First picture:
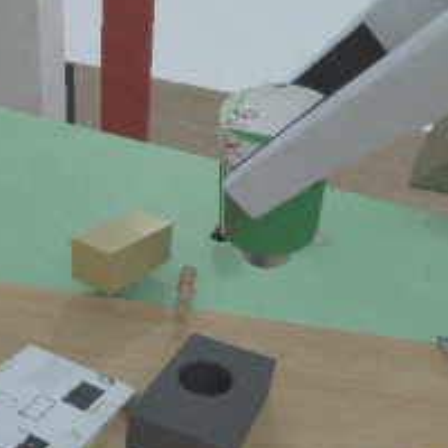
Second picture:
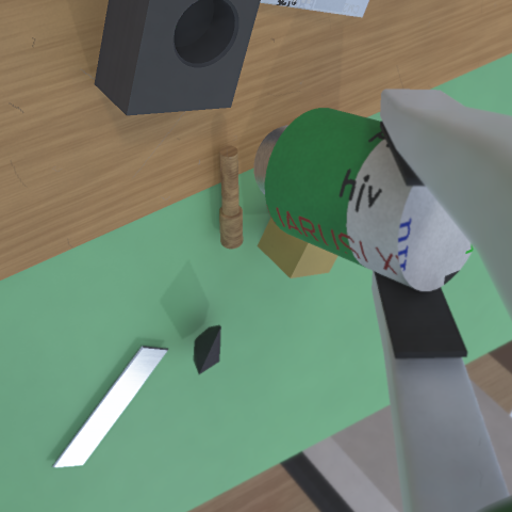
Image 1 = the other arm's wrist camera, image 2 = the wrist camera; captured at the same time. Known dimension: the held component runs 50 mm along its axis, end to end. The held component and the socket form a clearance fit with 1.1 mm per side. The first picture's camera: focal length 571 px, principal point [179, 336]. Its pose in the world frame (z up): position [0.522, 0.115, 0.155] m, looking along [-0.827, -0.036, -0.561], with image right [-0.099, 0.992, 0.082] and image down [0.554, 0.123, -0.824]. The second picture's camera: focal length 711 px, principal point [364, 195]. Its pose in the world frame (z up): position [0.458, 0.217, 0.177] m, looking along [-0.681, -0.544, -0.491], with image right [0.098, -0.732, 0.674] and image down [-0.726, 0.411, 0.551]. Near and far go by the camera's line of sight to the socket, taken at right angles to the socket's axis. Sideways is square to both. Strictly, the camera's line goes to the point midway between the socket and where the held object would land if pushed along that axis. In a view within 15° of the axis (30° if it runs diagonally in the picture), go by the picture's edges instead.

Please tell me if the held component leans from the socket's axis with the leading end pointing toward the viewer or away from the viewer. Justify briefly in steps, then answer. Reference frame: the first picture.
If it were straight, the held component would be seen about 65° from end-on
It's seen about 47° from end-on
Its back end leans 65 - 47 = 18° toward the viewer, so its leading end points away from the viewer
Final answer: Away

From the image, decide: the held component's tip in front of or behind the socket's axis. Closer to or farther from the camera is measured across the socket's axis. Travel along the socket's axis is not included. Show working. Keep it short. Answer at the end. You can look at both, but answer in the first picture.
The first picture: leading end at [266, 250], socket at [205, 377]
The second picture: leading end at [281, 161], socket at [207, 32]
Let g be the gap along the axis, d the offset away from the first picture's camera, and s the offset to the right in the first picture
s ≈ 14.2 mm
In the first picture it looks 45.5 mm out along the axis: 0.79 g + 0.61 d - 0.03 s = 45.5
In the second picture it looks 13.9 mm across the axis (down is positive): 0.71 d + 0.7 s = 13.9
Solving: g = 53.8 mm, d = 5.6 mm
Final answer: Behind

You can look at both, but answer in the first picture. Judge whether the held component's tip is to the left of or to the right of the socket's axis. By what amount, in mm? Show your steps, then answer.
Leading end at [266, 250], socket at [205, 377]
Gap along the axis ≈ 53.9 mm
Pushed straight in, it lands at [243, 374]
Its miss has a component of 36.7 px to the right
Scale that way ≈ 2.58 px/mm
Offset = 36.7 / 2.58 = 14.2 mm
Final answer: 14.2 mm right

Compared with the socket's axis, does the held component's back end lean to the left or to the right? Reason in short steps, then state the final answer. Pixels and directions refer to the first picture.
Leading end at [266, 250]
30 mm back along its center line: [272, 175]
If it were straight, that would be at [282, 161]
The difference has a component of 8.5 px to the left
At about 3.32 px/mm, that's 8.5 / 3.32 = 2.6 mm
Its back end leans asin(2.6 / 30) = 5° that way, so its leading end points to the right
Final answer: Left
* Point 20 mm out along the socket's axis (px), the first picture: [211, 334]
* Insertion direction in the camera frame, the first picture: [-0.08, 0.82, 0.56]
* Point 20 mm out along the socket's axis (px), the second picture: [247, 64]
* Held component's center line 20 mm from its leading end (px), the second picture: [340, 181]
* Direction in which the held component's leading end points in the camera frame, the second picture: [-0.75, -0.26, 0.61]
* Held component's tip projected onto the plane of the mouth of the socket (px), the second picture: [164, 61]

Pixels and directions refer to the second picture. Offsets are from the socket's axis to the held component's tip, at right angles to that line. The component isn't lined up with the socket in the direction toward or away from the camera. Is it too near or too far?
Too near

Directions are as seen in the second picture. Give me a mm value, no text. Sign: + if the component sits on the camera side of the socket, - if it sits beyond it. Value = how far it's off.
5.6
